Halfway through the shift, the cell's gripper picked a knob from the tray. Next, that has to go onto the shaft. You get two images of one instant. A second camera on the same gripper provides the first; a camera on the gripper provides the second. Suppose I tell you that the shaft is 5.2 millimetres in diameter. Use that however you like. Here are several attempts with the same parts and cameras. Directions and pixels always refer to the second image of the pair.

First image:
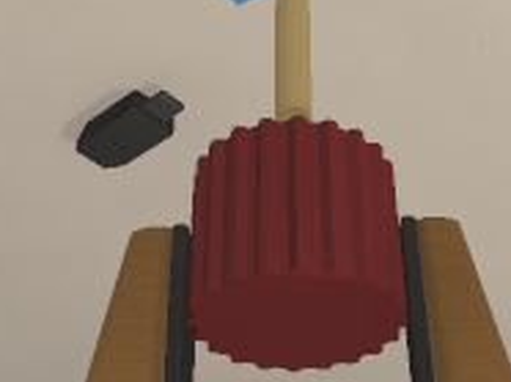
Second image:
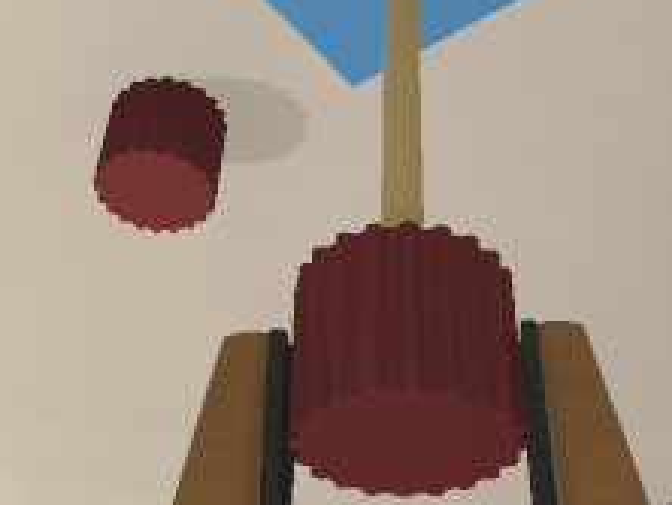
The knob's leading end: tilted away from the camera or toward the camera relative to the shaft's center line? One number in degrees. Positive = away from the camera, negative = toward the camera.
0

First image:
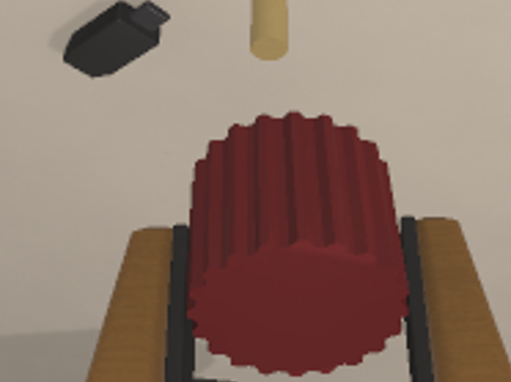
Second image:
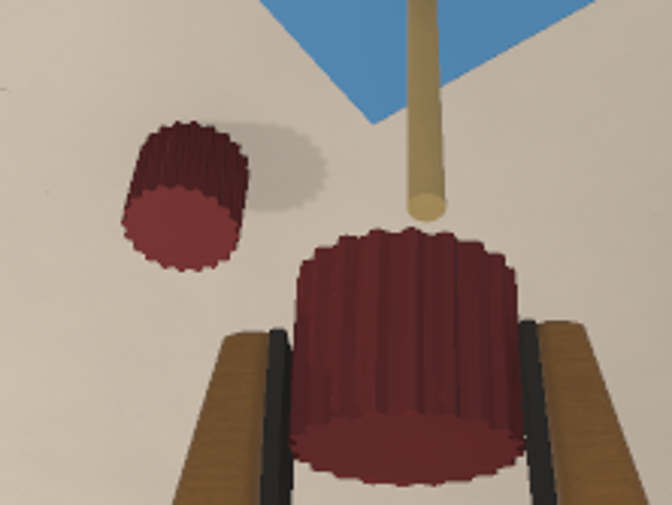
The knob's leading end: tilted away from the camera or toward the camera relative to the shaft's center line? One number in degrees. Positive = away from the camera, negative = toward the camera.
-15
